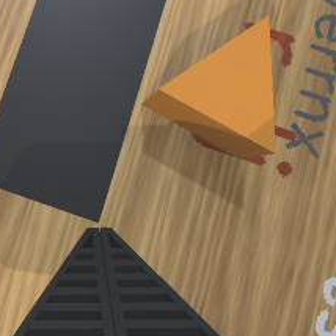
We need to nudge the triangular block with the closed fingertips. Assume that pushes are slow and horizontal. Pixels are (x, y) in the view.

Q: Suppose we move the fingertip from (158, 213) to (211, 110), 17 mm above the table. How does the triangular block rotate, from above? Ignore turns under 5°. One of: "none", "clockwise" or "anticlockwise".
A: none
